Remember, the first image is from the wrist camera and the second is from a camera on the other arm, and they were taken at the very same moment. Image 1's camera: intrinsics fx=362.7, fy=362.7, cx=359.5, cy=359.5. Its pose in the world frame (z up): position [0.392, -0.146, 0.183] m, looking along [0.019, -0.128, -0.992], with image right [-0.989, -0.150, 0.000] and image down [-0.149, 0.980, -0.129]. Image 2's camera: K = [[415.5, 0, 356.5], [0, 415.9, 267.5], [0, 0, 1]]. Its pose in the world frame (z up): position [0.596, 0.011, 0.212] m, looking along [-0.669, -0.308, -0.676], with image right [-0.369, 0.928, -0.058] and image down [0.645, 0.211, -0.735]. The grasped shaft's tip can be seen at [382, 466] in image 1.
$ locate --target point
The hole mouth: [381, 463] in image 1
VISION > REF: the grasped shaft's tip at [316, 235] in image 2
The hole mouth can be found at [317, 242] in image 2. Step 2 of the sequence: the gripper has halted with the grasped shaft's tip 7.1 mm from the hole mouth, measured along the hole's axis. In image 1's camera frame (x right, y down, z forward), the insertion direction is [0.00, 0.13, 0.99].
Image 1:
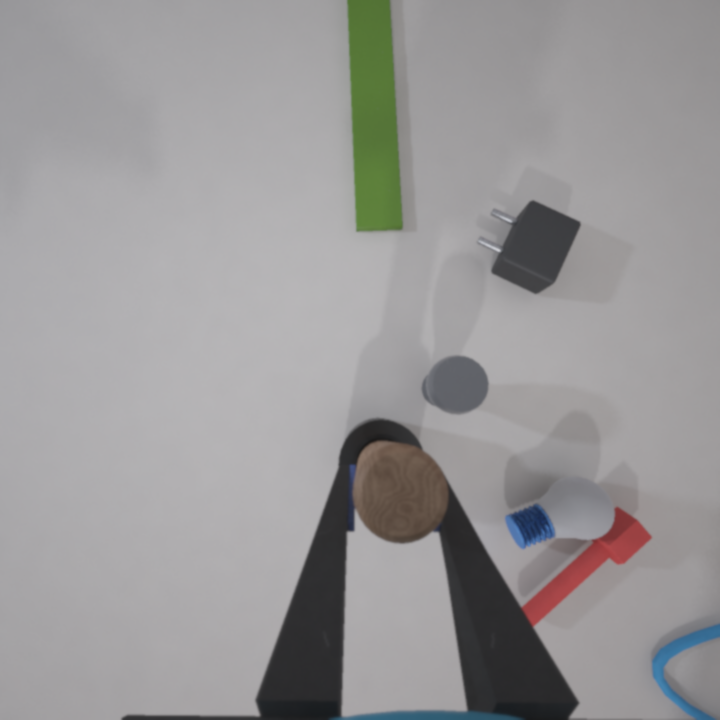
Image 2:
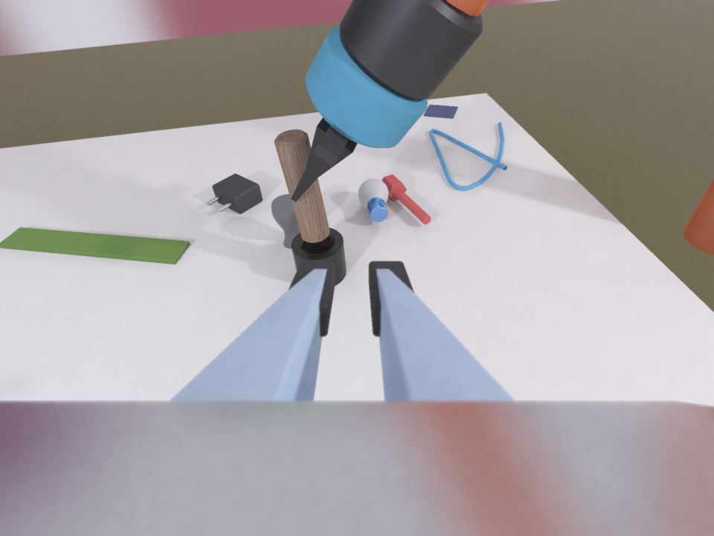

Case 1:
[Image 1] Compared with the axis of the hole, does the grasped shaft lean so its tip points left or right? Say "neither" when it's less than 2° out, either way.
neither

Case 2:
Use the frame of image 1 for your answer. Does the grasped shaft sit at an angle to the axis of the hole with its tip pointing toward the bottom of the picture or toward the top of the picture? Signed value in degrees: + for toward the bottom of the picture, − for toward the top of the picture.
5

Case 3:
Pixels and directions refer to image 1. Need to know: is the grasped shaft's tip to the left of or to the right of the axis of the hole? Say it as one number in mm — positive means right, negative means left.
-0.3
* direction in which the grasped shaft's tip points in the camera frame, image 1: [0.01, 0.21, 0.98]
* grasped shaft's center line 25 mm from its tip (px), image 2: [309, 208]
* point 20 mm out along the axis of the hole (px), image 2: [314, 221]
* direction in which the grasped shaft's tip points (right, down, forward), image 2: [0.14, 0.74, 0.66]
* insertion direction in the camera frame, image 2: [0.06, 0.73, 0.68]
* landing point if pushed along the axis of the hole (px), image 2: [317, 242]
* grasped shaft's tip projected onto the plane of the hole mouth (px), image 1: [381, 464]
